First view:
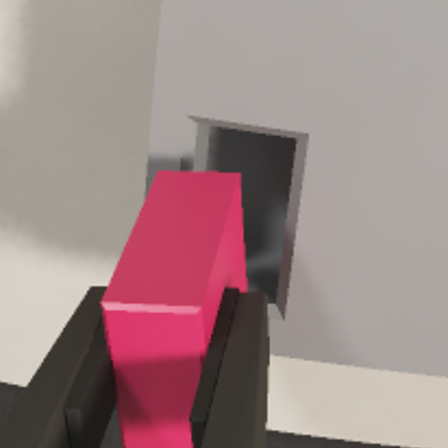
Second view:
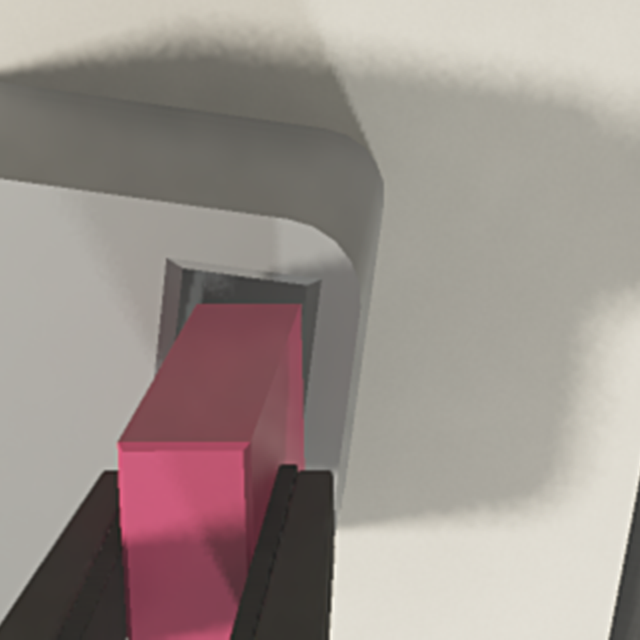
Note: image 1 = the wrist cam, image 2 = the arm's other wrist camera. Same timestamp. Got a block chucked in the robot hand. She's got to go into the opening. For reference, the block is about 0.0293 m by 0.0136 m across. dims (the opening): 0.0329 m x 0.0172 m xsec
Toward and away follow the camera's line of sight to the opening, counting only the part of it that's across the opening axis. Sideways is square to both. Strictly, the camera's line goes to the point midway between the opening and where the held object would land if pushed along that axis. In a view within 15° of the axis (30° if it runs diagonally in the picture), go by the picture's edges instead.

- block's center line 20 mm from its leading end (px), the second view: [225, 478]
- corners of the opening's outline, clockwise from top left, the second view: [179, 273], [305, 290], [278, 506], [156, 490]
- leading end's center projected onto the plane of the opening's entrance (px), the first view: [211, 229]
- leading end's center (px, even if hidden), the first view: [205, 247]
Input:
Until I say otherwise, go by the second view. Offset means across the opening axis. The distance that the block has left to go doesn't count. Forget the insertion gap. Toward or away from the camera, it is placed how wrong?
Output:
Too much toward the camera
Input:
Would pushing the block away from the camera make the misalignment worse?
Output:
No
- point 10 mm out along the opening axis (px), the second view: [215, 427]
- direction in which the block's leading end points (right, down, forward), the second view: [-0.01, -0.18, 0.98]
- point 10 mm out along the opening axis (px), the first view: [228, 248]
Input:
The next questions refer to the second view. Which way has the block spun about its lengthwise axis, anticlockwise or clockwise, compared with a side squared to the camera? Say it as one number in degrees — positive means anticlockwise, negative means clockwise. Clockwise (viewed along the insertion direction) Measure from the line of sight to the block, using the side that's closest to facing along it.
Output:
21
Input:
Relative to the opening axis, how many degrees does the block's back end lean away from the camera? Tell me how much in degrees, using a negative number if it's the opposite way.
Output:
-3
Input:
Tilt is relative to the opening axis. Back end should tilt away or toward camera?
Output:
away
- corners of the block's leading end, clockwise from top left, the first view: [163, 172], [236, 174], [245, 317], [176, 314]
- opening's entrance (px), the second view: [229, 392]
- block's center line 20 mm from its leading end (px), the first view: [185, 312]
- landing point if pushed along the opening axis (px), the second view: [261, 382]
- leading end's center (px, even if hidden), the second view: [252, 406]
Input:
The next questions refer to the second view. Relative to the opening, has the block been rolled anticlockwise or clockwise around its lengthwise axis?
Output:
anticlockwise
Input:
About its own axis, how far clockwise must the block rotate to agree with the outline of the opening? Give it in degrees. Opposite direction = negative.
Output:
8
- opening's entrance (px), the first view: [235, 222]
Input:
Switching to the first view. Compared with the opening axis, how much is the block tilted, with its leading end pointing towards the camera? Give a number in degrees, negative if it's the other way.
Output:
3
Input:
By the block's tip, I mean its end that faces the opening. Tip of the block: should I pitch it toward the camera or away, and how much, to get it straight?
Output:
Away, 3°
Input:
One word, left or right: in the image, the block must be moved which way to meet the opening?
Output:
right
